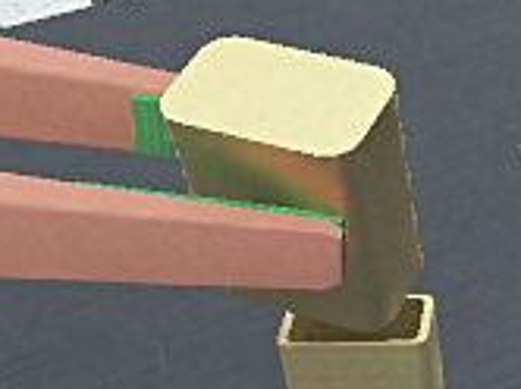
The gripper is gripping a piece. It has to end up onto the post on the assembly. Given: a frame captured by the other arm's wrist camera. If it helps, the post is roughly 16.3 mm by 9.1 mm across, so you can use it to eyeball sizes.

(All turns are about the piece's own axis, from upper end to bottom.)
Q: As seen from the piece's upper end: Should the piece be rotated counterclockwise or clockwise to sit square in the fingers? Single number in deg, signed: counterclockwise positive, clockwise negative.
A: 18
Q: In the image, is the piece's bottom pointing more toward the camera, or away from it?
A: Away
